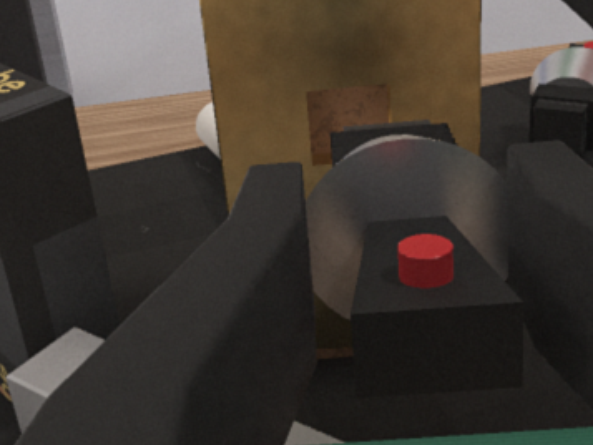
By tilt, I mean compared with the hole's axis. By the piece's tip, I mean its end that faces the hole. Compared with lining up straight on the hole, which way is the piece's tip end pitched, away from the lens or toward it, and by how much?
Away from the lens, 5°
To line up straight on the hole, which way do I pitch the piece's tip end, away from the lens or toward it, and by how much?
Toward the lens, 5°
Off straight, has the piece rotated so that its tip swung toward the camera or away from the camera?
Away from the camera
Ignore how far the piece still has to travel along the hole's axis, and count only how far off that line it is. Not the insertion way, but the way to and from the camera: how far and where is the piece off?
3.1 mm too close to the camera
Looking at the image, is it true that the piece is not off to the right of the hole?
No
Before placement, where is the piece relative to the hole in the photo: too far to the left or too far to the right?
It's too far to the right.
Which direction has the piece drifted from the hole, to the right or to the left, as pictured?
It has drifted to the right.
